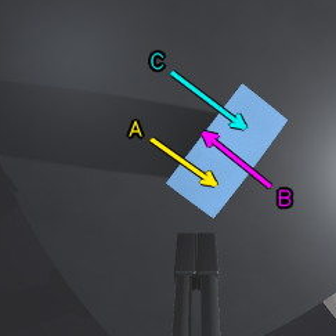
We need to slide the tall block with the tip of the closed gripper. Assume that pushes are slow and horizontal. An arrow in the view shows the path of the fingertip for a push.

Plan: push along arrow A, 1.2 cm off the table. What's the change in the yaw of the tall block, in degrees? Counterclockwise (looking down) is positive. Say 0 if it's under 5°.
61
